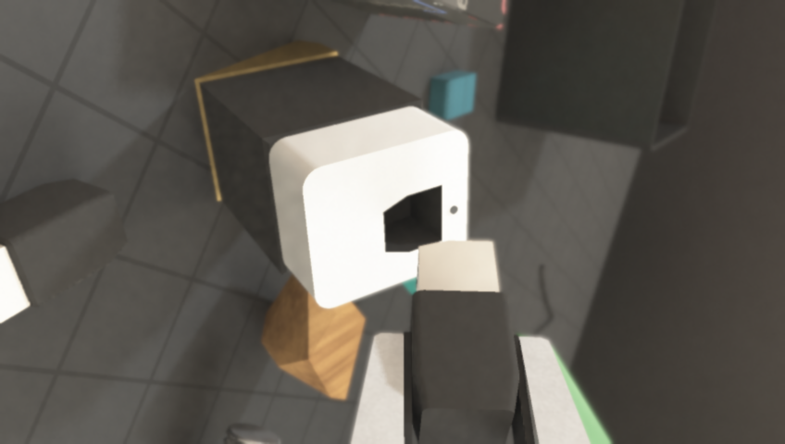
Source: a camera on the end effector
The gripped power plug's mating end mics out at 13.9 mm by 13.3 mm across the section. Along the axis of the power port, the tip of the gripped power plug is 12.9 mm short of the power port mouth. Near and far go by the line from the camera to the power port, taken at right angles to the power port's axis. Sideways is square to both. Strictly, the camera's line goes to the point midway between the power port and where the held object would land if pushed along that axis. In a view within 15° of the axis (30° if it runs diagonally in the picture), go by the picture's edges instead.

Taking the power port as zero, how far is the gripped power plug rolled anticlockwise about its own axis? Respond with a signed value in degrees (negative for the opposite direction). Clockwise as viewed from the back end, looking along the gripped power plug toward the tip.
0
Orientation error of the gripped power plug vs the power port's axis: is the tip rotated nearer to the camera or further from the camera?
further
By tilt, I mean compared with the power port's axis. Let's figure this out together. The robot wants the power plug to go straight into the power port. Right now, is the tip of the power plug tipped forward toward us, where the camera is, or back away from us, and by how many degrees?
Back away from us, 11 degrees.
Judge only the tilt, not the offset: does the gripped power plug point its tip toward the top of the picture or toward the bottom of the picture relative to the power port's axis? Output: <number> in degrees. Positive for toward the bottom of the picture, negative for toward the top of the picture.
-33
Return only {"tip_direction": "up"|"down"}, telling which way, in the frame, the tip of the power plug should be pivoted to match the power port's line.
{"tip_direction": "down"}
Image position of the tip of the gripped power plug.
[452, 263]
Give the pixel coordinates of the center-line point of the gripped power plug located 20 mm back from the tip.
[458, 347]
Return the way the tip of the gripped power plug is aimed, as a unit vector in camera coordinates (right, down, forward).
[0.01, -0.69, 0.72]
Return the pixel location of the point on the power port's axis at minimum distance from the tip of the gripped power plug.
[449, 250]
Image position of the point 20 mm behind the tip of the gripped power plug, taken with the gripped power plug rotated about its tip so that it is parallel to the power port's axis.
[519, 316]
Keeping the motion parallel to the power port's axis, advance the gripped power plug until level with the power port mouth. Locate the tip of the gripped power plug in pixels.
[417, 234]
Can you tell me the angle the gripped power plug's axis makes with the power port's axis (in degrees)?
34
